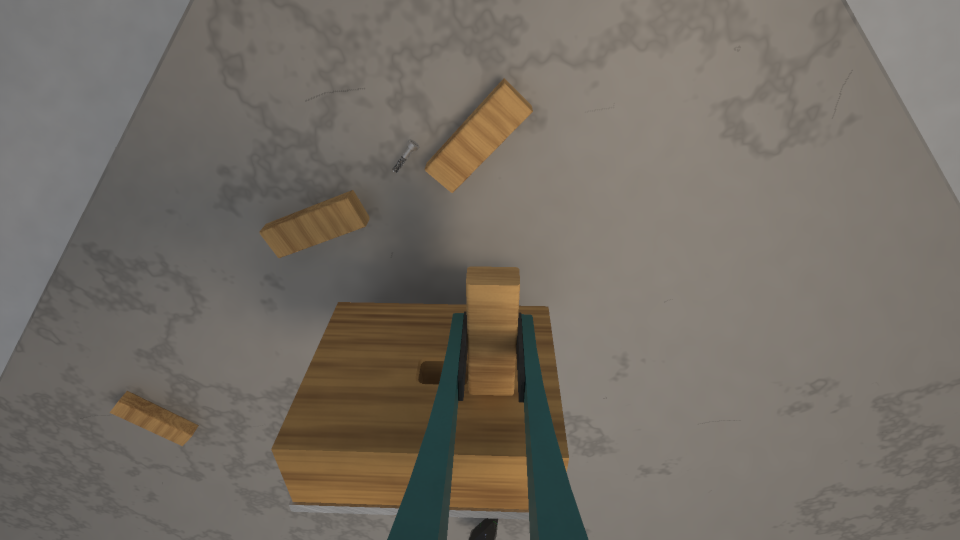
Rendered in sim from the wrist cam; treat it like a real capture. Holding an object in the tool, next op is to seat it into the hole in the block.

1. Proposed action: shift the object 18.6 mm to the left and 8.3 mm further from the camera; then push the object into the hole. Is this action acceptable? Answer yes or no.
Yes. It's already straight, so go ahead.
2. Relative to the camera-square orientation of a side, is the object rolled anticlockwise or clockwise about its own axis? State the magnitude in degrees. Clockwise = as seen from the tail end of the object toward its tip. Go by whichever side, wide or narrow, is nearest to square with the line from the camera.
0 deg
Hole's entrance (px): (443, 370)
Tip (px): (491, 384)
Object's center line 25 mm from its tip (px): (492, 337)
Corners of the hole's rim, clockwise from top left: (421, 358), (469, 360), (467, 383), (417, 382)
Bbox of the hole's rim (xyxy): [417, 358, 469, 383]
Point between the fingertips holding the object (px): (492, 322)
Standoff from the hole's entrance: 0.2 mm
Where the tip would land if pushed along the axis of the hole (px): (491, 385)
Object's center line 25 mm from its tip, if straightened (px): (492, 336)
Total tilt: 1 deg
